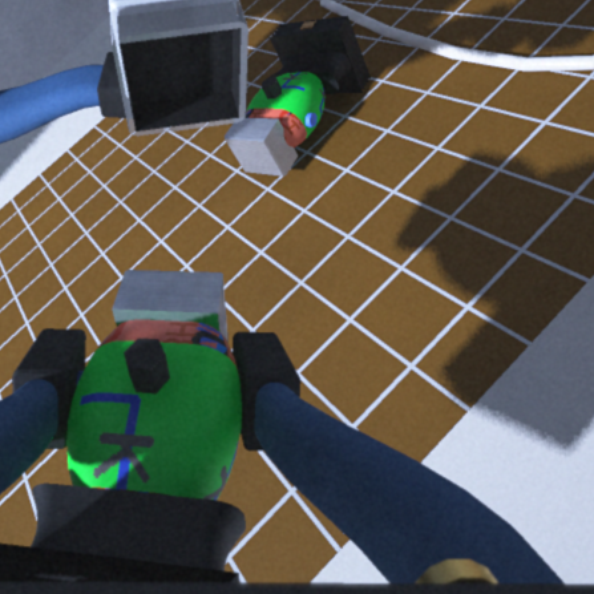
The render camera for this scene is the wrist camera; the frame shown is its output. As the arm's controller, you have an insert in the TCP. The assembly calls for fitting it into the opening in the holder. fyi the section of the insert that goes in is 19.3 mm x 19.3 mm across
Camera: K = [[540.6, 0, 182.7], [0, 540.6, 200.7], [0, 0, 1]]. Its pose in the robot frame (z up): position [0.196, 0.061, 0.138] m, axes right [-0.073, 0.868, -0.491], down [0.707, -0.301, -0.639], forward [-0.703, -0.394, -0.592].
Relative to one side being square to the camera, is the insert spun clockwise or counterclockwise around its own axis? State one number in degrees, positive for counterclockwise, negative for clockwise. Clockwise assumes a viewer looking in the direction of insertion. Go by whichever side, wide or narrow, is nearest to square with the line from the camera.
14

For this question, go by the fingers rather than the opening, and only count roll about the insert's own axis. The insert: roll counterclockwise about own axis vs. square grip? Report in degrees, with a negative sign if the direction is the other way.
8

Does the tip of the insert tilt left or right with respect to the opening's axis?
Right

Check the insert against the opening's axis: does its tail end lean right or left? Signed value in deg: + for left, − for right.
13

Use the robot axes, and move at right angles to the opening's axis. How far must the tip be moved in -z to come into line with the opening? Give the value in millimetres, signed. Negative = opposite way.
-29.8

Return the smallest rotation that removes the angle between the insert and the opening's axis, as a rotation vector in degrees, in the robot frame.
[-1, 21, 6]

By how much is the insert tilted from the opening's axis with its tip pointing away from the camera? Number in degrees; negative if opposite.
17

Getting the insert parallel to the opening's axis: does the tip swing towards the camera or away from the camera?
Towards

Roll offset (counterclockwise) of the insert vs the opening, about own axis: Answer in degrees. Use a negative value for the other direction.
2

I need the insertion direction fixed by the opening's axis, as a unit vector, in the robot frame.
[-0.97, -0.11, 0.19]

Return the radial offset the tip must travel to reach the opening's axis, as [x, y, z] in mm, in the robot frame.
[3.5, 21.7, 29.8]

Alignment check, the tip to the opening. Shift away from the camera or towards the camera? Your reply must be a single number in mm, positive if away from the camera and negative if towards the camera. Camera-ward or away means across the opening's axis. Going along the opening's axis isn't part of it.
-36.3

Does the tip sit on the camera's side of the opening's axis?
No
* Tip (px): [179, 304]
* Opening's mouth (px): [184, 84]
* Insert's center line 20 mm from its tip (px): [161, 388]
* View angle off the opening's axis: 40°
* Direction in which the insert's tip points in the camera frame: [0.14, -0.59, 0.80]
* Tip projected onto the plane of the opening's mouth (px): [166, 210]
